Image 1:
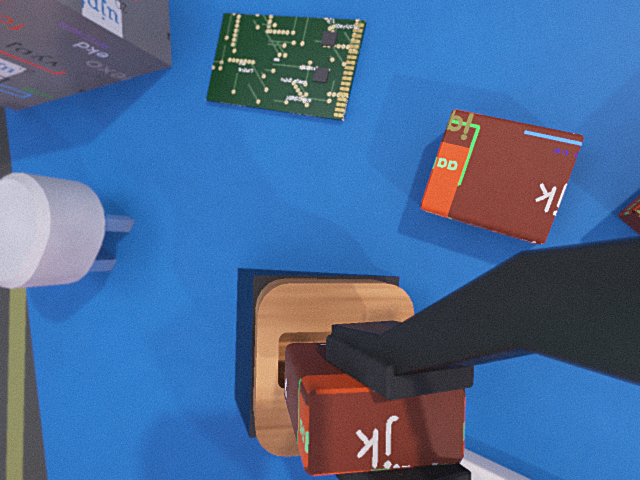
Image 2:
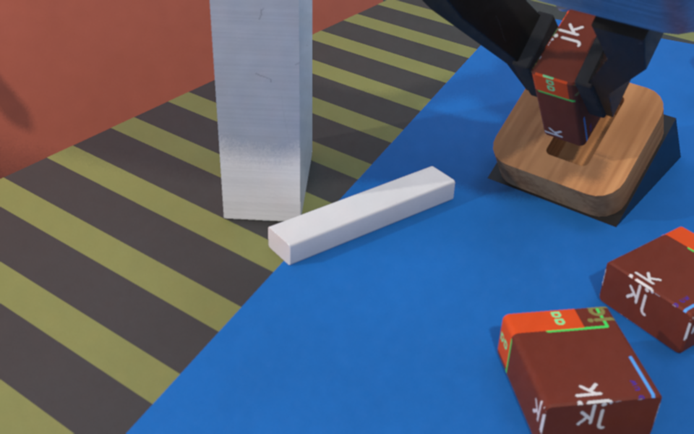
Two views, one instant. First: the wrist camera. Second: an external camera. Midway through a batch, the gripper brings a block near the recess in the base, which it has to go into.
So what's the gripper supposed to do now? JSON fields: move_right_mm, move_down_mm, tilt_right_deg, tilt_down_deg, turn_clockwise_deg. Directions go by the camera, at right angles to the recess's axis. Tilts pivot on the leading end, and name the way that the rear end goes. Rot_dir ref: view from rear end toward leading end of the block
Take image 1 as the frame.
{"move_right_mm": 0.0, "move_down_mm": 0.4, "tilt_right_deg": 0, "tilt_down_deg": 0, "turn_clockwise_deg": 0}
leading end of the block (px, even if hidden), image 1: (342, 370)
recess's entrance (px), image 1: (332, 359)
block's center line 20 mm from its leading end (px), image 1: (362, 396)
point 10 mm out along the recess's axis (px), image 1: (340, 368)
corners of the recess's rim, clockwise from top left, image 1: (278, 332), (384, 330), (383, 384), (277, 389)
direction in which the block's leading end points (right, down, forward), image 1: [-0.19, 0.00, 0.98]
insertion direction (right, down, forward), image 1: [-0.19, 0.00, 0.98]
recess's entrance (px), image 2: (585, 125)
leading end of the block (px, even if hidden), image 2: (583, 106)
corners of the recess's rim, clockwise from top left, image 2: (584, 84), (626, 97), (586, 167), (543, 152)
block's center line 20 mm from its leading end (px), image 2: (579, 73)
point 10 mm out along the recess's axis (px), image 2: (583, 110)
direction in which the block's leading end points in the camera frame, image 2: [0.31, 0.47, 0.83]
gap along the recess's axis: 12.8 mm
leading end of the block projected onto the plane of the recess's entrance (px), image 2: (586, 125)
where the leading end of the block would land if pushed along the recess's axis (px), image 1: (332, 357)
